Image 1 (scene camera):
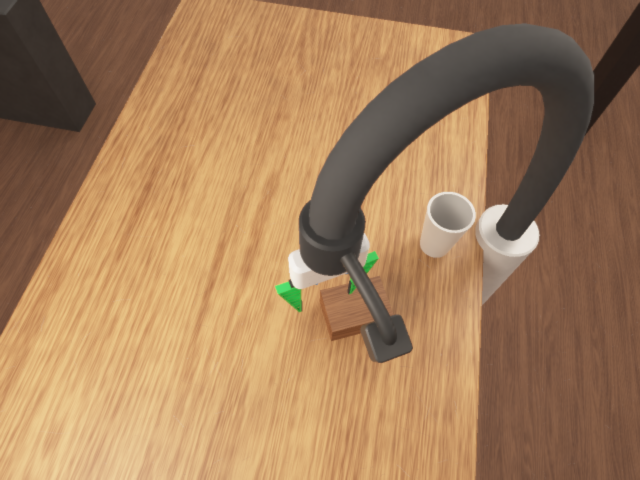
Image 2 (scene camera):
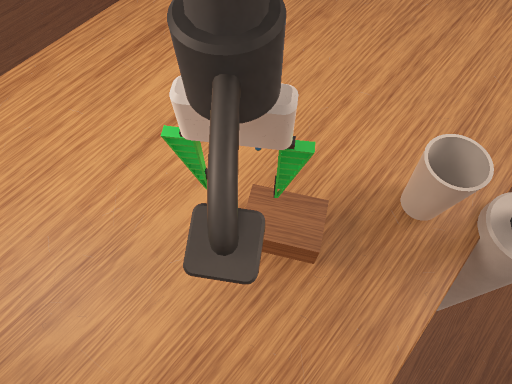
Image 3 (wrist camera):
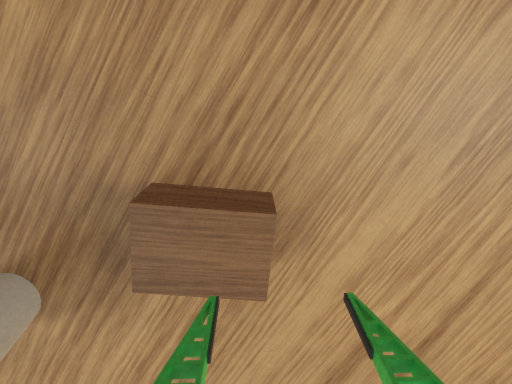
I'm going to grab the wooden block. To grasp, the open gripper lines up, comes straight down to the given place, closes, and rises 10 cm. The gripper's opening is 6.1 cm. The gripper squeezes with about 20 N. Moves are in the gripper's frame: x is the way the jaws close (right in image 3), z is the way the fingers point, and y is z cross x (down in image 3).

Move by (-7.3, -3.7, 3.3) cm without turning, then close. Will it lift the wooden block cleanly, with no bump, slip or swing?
No

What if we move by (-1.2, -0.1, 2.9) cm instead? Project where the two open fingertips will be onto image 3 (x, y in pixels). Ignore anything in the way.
(203, 267) and (308, 264)

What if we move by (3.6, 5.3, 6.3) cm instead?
(280, 305) and (362, 303)

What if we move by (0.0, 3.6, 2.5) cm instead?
(226, 323) and (327, 320)

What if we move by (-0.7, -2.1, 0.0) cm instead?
(202, 262) and (332, 259)

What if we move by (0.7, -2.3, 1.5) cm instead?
(234, 241) and (352, 239)

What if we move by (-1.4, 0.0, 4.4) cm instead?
(203, 255) and (300, 252)

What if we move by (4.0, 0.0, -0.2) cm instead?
(301, 301) and (426, 298)
